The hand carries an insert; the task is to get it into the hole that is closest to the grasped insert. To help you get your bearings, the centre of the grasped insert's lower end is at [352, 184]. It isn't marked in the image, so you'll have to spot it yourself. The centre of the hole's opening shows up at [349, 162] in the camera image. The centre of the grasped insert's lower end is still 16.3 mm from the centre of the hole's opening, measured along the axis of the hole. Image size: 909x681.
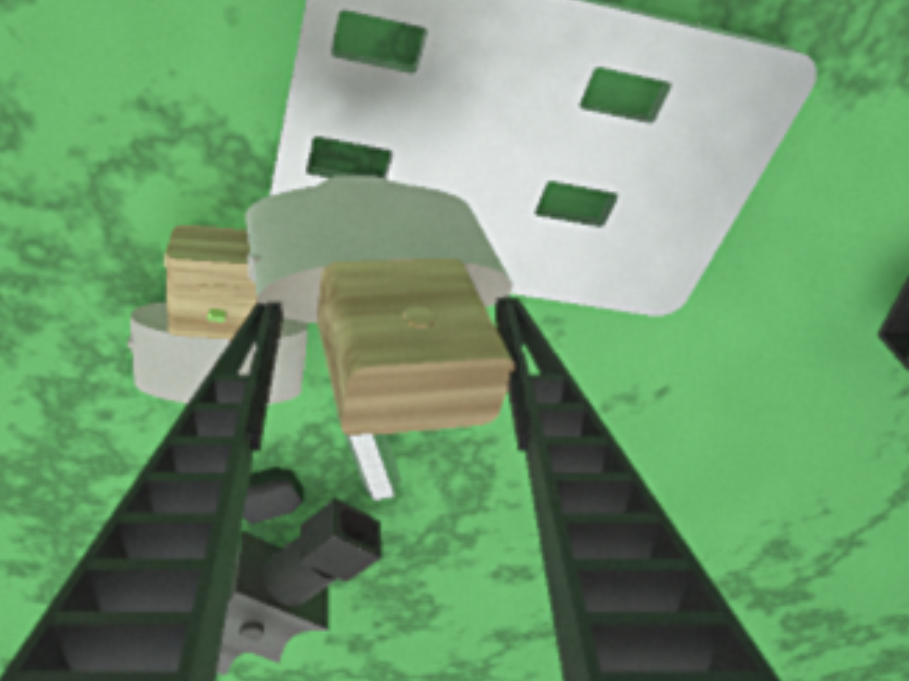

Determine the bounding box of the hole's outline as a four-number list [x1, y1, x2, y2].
[304, 134, 395, 188]
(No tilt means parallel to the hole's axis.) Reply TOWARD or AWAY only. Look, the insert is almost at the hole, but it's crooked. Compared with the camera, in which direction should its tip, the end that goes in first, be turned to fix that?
AWAY
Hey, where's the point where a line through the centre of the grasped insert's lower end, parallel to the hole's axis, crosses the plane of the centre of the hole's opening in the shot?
[351, 154]
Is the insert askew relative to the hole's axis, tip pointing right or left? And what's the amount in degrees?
Left, 9.6°
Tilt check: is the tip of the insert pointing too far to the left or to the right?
left
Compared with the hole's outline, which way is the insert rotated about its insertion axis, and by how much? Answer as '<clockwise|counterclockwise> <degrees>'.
counterclockwise 5.9
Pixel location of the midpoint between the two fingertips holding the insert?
[389, 306]
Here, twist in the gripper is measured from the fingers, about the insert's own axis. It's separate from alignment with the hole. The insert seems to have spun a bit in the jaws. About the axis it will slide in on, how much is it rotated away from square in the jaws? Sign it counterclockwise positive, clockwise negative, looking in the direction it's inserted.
-8.3°
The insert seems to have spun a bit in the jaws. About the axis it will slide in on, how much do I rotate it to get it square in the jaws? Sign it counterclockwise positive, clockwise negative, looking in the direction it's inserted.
8.3°
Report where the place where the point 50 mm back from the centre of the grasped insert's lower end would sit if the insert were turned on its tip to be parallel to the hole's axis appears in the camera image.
[357, 309]
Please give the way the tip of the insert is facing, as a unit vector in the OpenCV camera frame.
[-0.22, -0.59, 0.78]
